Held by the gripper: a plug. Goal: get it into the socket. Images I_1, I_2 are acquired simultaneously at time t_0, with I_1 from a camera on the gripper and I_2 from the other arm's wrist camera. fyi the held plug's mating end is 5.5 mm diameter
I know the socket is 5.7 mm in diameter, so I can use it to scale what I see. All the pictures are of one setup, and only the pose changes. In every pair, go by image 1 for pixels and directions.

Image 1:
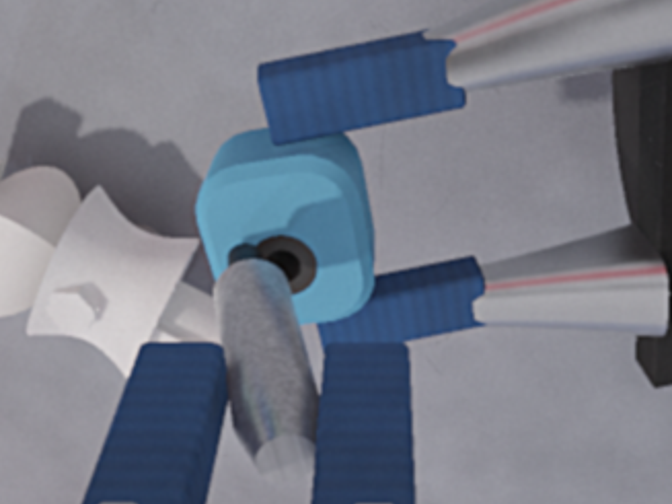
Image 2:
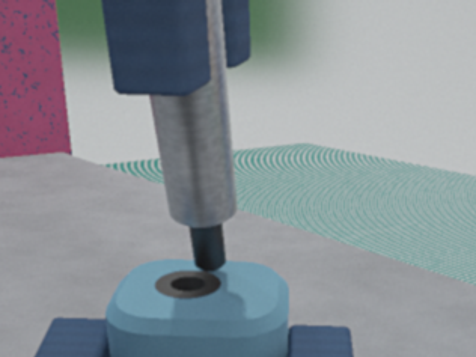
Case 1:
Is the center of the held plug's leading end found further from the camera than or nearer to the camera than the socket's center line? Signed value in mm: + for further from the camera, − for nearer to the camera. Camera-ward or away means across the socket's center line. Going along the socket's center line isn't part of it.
-0.6
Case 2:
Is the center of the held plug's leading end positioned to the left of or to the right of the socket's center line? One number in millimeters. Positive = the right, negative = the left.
-6.2
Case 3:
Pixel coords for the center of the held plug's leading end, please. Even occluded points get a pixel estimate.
(244, 256)
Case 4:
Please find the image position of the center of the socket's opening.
(283, 266)
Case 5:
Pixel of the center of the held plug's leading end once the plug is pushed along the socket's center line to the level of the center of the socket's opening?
(244, 253)
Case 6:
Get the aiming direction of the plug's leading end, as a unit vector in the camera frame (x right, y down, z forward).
[-0.22, -0.60, 0.77]

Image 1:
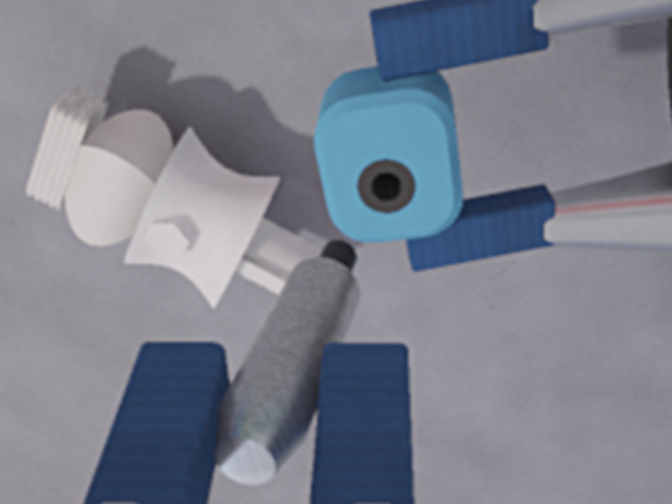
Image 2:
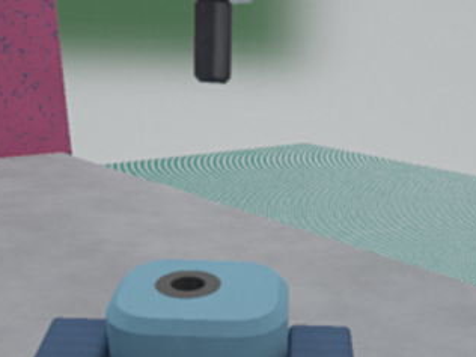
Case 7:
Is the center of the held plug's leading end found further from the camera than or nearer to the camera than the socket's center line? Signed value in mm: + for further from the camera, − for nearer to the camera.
-2.7
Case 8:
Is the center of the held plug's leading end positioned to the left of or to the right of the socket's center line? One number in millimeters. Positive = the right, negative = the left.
-6.7
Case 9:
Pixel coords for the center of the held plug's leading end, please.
(340, 252)
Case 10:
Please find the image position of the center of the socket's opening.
(386, 186)
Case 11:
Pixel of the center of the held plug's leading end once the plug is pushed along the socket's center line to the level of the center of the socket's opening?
(350, 169)
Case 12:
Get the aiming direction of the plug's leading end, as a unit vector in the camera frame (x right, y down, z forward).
[0.20, -0.61, 0.77]

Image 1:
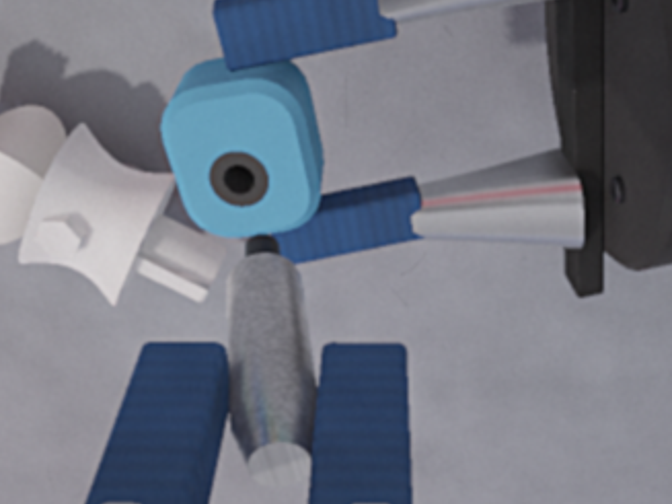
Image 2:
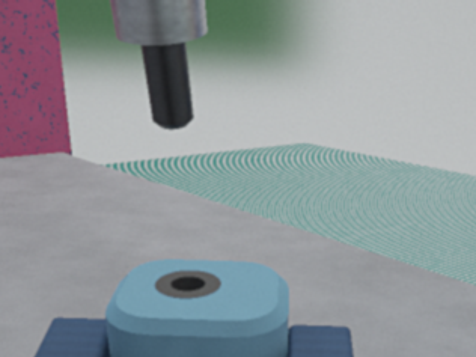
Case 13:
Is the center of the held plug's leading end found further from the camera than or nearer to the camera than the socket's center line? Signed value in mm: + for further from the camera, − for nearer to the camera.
-3.7
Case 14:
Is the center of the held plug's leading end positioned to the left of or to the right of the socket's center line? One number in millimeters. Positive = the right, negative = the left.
6.2
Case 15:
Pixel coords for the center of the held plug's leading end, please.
(262, 246)
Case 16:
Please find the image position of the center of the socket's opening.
(239, 179)
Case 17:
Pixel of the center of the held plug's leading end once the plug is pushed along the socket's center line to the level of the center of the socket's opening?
(278, 171)
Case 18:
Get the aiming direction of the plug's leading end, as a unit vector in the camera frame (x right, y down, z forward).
[-0.14, -0.64, 0.75]

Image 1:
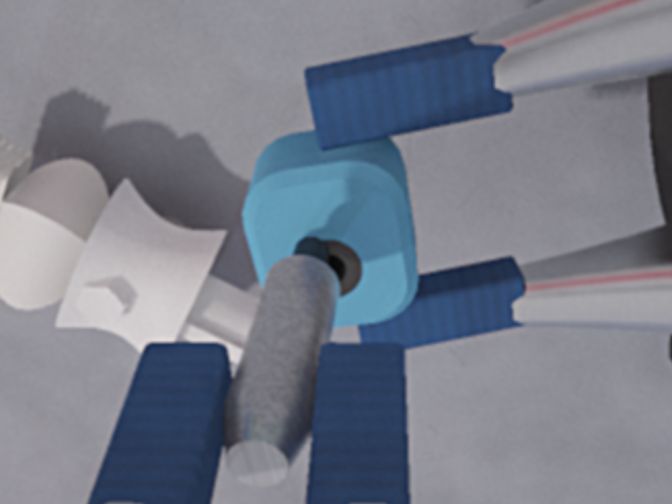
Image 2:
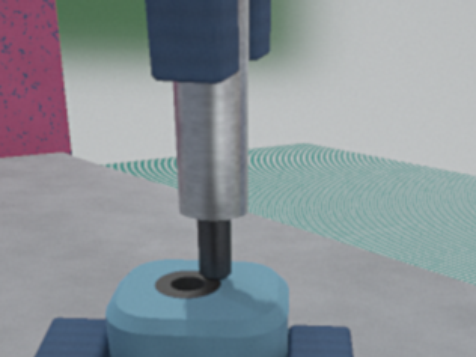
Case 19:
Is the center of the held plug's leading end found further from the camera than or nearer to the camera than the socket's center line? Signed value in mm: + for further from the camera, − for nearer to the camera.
-3.7
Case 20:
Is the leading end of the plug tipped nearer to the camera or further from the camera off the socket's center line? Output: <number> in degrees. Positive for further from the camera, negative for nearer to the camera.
-1.4
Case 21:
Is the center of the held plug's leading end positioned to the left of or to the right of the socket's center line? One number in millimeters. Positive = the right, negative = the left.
-2.8
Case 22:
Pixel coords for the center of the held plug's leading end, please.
(312, 249)
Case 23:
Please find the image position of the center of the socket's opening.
(328, 269)
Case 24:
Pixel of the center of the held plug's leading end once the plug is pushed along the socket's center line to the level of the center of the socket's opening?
(312, 247)
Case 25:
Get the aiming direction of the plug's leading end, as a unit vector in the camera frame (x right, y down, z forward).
[0.07, -0.63, 0.77]

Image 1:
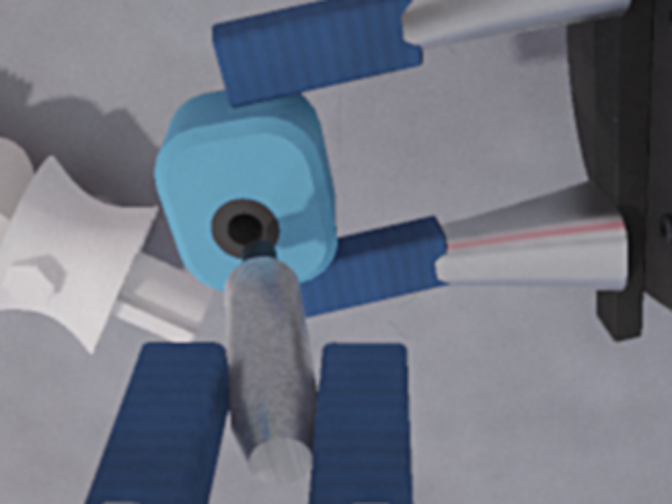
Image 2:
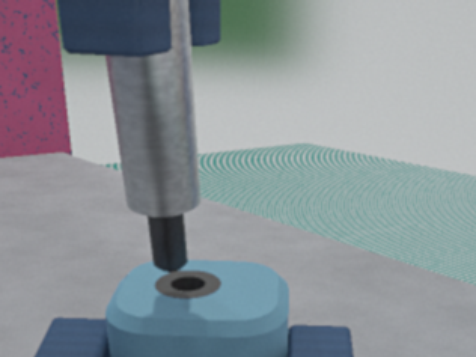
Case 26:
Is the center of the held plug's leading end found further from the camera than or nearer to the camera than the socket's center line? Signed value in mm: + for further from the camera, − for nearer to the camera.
1.4
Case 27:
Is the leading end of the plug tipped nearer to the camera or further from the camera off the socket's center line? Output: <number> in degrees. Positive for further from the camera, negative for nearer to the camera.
1.6
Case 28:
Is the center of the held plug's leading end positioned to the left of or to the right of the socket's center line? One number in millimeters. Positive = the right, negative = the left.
2.6
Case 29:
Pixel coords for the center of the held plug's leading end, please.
(259, 252)
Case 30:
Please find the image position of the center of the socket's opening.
(245, 229)
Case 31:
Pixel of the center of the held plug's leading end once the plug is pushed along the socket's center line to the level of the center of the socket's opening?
(260, 240)
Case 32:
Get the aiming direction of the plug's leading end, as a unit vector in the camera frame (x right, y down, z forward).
[-0.15, -0.61, 0.77]

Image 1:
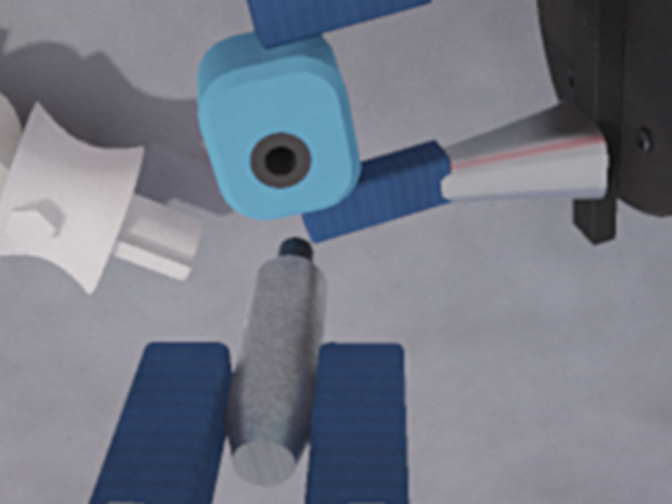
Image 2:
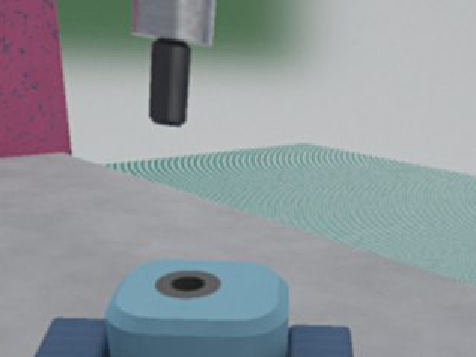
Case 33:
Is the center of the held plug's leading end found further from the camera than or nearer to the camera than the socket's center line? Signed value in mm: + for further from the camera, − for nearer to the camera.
1.8
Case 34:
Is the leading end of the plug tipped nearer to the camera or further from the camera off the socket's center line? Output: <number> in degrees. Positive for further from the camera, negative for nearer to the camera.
5.2
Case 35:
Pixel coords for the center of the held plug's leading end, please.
(296, 249)
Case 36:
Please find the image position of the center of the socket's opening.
(280, 161)
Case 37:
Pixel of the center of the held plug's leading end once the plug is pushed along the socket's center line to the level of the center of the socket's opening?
(281, 170)
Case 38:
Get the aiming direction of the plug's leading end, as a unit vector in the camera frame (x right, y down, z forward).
[0.01, -0.63, 0.78]
